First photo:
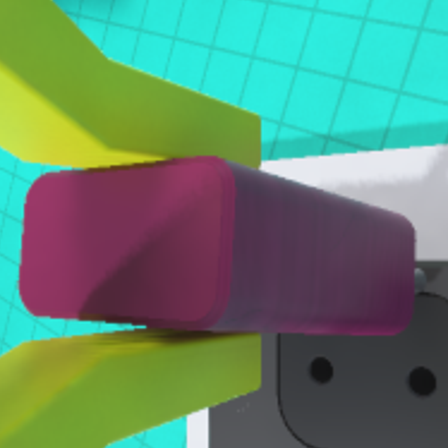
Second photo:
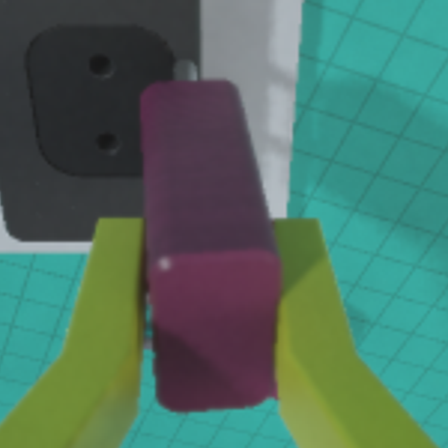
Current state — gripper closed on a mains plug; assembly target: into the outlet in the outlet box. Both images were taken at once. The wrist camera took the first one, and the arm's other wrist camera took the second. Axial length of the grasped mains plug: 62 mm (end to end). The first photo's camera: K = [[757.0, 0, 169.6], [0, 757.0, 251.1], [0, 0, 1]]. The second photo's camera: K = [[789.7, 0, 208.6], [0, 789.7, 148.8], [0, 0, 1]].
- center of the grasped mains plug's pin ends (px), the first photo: (362,279)
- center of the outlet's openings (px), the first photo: (368,375)
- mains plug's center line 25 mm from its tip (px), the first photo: (285,268)
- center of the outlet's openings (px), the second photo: (104,106)
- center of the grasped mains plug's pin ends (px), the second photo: (185,108)
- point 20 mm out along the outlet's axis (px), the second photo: (93,164)
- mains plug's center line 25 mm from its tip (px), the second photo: (195,182)
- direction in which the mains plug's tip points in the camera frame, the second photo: [-0.09, -0.58, 0.81]
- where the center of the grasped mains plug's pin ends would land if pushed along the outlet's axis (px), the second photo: (185,104)
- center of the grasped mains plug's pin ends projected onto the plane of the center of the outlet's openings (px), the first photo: (365,279)
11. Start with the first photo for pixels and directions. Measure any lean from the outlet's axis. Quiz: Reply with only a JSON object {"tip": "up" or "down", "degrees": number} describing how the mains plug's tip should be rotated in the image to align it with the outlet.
{"tip": "up", "degrees": 5}
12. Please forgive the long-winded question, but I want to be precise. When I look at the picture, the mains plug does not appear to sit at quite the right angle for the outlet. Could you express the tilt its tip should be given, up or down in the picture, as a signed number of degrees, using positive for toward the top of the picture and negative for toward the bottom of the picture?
+5°
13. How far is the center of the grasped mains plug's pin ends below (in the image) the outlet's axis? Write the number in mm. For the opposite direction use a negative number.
-17
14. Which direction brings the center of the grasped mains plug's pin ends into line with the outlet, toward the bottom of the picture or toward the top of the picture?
down
